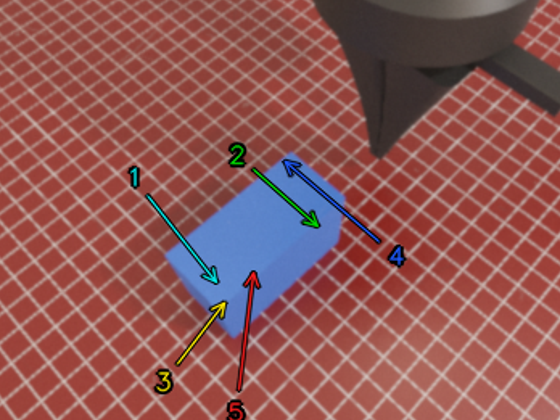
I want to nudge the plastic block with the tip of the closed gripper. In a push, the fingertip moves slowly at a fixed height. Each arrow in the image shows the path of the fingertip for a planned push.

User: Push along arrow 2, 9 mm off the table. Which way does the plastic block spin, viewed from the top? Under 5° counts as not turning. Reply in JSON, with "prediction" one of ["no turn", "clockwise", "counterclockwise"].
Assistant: {"prediction": "clockwise"}
